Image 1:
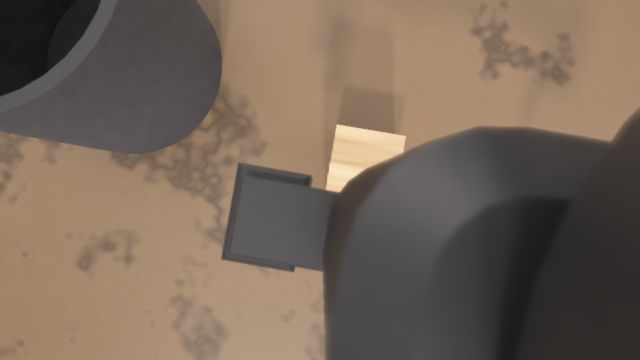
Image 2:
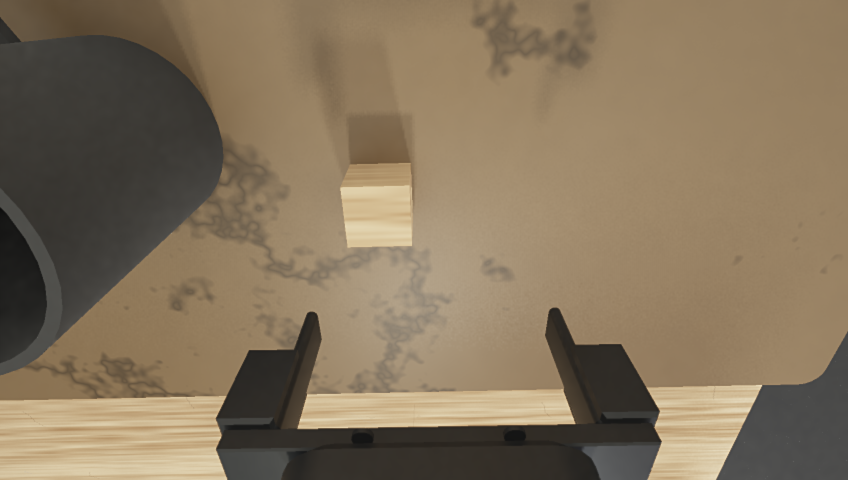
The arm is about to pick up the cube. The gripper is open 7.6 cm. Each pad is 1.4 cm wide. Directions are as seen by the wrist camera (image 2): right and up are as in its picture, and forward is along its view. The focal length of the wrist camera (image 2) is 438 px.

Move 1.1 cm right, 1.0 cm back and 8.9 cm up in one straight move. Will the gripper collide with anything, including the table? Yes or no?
No
